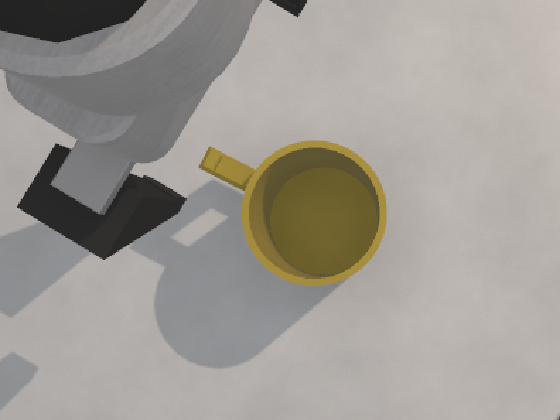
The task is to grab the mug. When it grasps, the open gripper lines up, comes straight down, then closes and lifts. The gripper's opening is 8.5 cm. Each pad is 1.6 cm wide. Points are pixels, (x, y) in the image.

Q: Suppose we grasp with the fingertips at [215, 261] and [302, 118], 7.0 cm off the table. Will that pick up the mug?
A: Yes.
